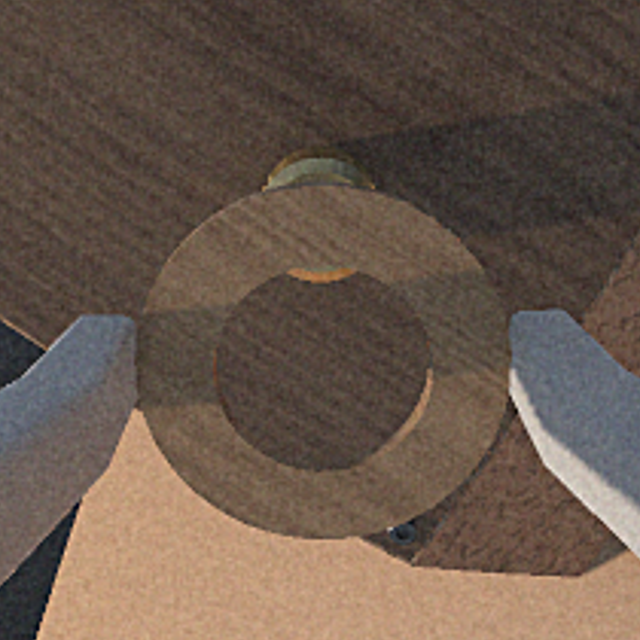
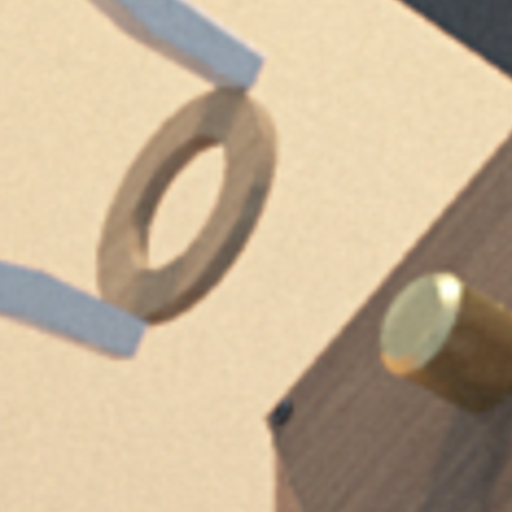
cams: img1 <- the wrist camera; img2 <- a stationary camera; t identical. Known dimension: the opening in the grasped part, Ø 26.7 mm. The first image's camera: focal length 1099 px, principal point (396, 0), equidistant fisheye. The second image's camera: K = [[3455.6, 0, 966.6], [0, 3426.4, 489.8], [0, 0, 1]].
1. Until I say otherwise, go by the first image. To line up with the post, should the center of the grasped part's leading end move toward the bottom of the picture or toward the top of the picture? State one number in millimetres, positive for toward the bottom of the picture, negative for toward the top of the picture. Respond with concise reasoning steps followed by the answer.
Leading end at (323, 361), post at (320, 222)
Gap along the axis ≈ 43.7 mm
Pushed straight on, it lands at (322, 283)
Its miss has a component of 61.3 px toward the bottom of the picture
Scale that way ≈ 5.97 px/mm
Offset = 61.3 / 5.97 = 10.3 mm
Answer: -10.3
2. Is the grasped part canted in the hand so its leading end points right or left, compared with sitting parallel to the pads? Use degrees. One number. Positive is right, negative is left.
-1
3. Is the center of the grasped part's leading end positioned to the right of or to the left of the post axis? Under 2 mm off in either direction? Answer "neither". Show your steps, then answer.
Leading end at (323, 361), post at (320, 222)
Gap along the axis ≈ 43.7 mm
Pushed straight on, it lands at (322, 283)
Its miss has a component of 1.3 px right
Scale that way ≈ 6.14 px/mm
Offset = 1.3 / 6.14 = 0.2 mm
Answer: neither
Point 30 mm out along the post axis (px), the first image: (320, 260)
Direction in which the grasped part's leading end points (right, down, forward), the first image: [-0.08, 0.03, 1.00]
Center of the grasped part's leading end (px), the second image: (195, 212)
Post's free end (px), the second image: (411, 318)
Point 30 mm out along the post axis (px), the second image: (285, 247)
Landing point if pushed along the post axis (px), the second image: (381, 316)
